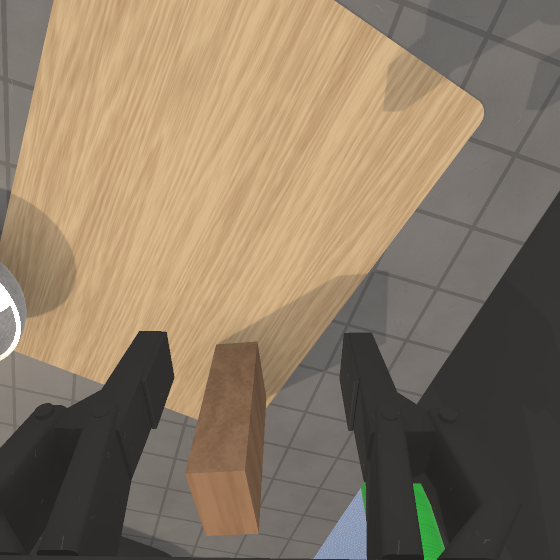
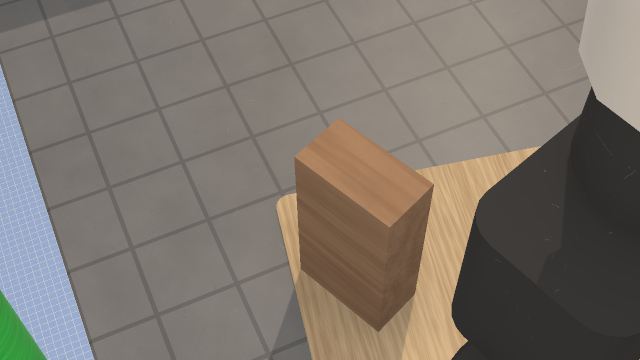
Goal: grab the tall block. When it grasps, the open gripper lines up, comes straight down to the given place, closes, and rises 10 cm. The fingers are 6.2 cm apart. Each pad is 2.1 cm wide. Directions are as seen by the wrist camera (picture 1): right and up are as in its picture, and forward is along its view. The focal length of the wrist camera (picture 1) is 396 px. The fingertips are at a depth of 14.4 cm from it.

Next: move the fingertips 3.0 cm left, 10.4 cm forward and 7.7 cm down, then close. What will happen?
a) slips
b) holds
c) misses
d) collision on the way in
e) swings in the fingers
b

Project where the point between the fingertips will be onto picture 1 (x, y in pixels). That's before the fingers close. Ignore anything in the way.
[218, 447]

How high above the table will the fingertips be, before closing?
7.5 cm
